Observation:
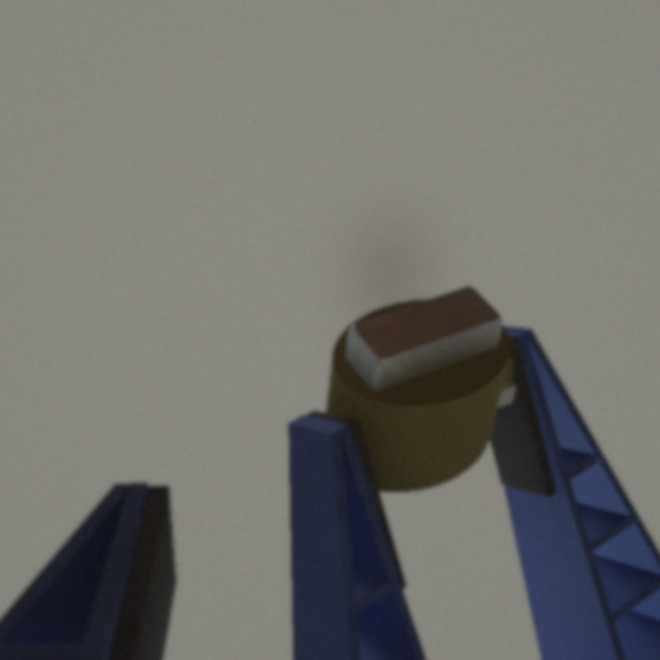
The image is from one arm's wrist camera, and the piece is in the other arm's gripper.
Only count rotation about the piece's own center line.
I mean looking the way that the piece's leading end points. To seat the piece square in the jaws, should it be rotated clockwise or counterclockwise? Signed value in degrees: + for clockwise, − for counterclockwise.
8

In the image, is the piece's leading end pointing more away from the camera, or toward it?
toward

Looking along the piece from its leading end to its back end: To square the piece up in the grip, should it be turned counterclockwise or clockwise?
counterclockwise
